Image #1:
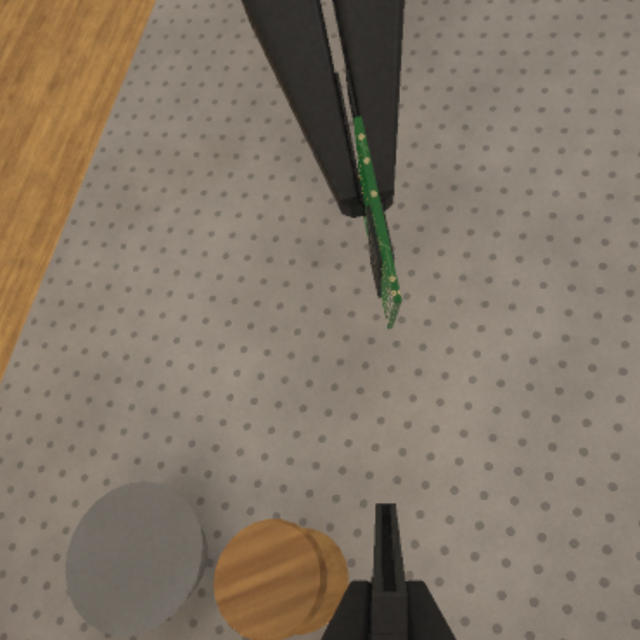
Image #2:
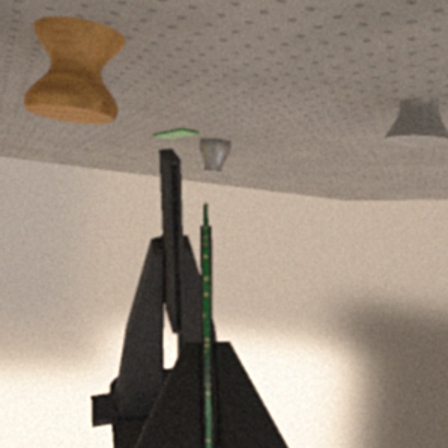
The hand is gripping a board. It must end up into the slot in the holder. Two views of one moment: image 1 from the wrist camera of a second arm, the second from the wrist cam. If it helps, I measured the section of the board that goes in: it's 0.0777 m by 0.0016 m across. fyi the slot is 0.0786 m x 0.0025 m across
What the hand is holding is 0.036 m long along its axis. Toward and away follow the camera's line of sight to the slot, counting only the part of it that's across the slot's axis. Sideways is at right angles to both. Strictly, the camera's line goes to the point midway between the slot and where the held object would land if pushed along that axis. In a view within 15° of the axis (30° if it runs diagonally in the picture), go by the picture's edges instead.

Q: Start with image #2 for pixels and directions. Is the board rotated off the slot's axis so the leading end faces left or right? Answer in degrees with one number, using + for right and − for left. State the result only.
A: +12
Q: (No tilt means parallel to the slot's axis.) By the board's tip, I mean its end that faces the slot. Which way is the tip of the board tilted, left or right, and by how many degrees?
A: Right, 12 degrees
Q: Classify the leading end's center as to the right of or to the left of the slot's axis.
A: Right
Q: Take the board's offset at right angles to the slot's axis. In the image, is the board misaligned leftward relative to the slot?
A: No
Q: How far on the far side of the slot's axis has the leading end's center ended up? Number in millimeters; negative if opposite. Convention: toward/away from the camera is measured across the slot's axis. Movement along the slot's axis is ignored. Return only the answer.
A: -1.0
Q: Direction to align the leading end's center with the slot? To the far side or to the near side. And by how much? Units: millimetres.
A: 1.0 mm to the far side
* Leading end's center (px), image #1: [393, 319]
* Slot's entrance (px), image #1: [387, 535]
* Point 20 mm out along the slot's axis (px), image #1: [387, 456]
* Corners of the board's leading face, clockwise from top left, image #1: [393, 304], [402, 302], [392, 328], [388, 329]
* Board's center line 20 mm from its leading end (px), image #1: [376, 242]
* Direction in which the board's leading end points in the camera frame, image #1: [0.22, 0.98, 0.02]
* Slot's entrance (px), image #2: [176, 251]
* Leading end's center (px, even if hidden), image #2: [207, 309]
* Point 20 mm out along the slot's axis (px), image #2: [184, 270]
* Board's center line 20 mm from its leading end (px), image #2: [207, 344]
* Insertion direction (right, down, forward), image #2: [-0.21, -0.26, 0.94]
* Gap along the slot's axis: 54.7 mm
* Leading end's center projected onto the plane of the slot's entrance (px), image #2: [180, 247]
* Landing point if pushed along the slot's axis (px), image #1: [393, 534]
